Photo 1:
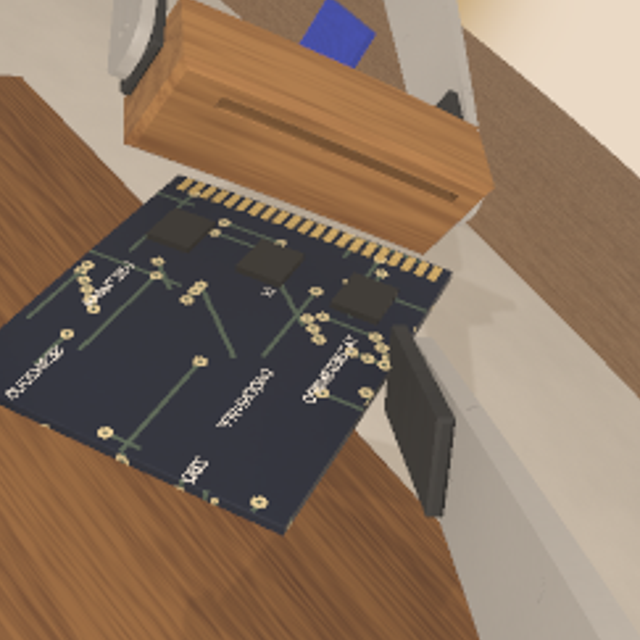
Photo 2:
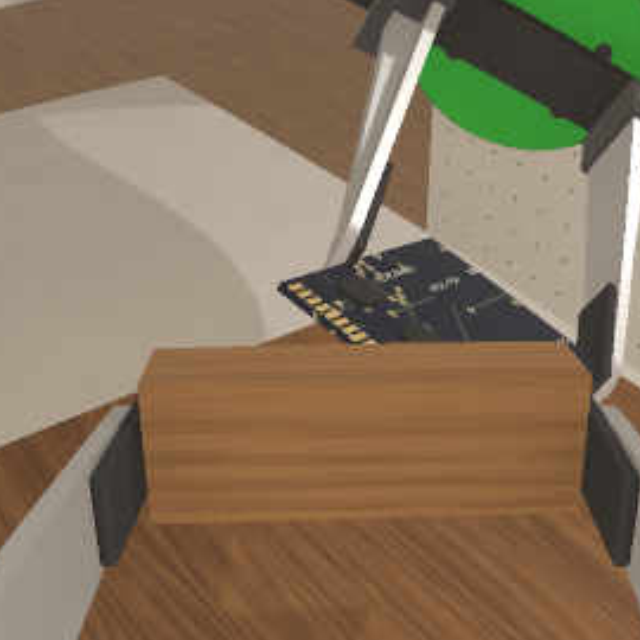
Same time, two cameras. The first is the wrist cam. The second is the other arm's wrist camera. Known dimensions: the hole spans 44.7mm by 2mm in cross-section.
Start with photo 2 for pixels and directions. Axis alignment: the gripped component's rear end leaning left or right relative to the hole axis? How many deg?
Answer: right, 33°
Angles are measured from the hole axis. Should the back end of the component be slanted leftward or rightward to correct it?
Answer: It should be slanted leftward.
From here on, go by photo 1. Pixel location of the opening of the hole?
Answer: (345, 153)
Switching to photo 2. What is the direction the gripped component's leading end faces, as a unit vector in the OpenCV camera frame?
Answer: [-0.51, 0.32, -0.80]
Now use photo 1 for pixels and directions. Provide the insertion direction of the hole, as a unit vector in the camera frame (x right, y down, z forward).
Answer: [-0.02, -0.83, 0.55]
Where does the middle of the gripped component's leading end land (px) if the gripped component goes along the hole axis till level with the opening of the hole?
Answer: (302, 157)
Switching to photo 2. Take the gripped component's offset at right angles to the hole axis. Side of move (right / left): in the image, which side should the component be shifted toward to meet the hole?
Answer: Left
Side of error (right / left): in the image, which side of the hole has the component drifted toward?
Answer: Right
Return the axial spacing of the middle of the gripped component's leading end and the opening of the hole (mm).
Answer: 13.9 mm
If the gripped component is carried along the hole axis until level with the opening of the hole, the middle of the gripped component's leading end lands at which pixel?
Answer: (386, 397)
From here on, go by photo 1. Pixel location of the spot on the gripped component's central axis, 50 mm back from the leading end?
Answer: (127, 426)
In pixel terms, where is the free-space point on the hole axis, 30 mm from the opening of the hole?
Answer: (370, 307)
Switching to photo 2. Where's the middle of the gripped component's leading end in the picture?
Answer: (379, 366)
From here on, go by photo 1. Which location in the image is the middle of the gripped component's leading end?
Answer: (310, 223)
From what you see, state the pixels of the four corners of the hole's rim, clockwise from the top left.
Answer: (222, 98), (459, 197), (452, 204), (216, 107)
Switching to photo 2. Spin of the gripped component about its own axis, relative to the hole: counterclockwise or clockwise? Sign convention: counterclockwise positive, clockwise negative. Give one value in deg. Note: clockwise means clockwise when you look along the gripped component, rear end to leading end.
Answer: 29
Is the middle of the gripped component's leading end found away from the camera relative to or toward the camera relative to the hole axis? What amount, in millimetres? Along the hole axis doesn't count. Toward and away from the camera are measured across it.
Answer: away, 4.8 mm
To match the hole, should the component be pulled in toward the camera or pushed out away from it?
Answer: Pulled in
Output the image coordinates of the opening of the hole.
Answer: (348, 373)
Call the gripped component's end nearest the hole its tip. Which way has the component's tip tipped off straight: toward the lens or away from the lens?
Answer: Toward the lens, by 9°.
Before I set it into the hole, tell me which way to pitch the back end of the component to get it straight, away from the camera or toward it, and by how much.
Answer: Toward the camera by 9°
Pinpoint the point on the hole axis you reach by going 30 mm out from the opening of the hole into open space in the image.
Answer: (339, 315)
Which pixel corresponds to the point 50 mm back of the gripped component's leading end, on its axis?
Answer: (504, 305)
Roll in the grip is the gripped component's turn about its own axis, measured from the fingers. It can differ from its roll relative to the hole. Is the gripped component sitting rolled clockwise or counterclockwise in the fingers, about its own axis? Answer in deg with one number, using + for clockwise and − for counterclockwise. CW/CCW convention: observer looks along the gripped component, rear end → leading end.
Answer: 3
